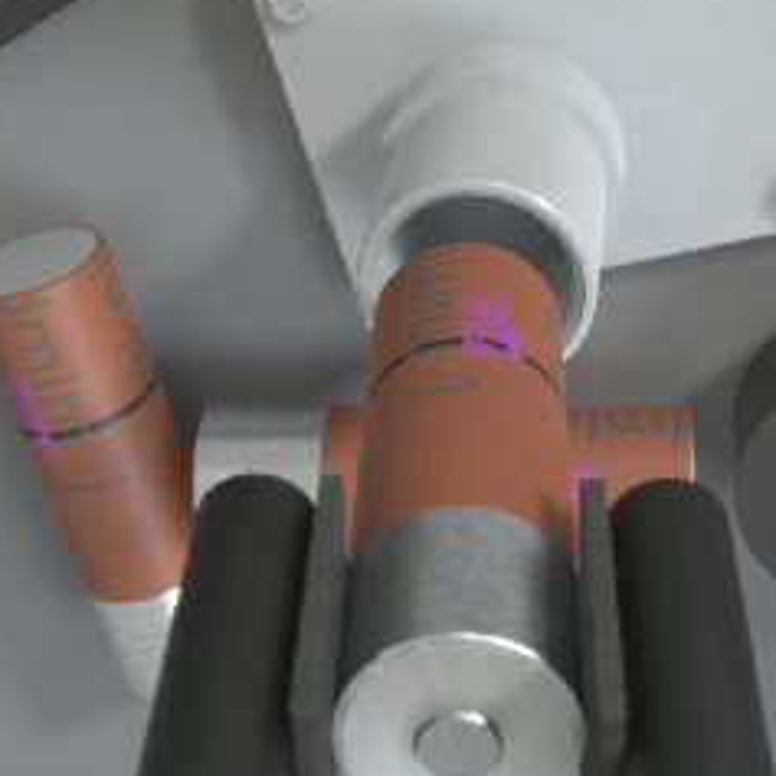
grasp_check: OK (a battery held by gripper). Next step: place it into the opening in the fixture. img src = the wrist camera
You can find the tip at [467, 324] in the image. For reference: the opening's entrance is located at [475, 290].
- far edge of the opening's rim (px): [457, 373]
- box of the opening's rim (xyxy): [377, 201, 573, 375]
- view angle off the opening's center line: 29°
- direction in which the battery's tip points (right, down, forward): [0.01, -0.48, 0.88]
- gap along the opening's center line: 10.2 mm
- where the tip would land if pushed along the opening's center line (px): [476, 282]
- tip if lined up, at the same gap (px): [466, 333]
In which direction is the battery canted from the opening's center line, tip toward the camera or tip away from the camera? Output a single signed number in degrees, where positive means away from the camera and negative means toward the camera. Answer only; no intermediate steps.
1
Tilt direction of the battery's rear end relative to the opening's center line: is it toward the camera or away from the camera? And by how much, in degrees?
1° toward
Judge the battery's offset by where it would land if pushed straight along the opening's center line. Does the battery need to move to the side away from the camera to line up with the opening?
Yes
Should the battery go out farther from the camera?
Yes
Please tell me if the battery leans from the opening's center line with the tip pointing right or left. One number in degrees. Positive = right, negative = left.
-5
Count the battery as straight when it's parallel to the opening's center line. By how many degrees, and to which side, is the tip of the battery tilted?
5° to the left
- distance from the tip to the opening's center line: 1.1 mm
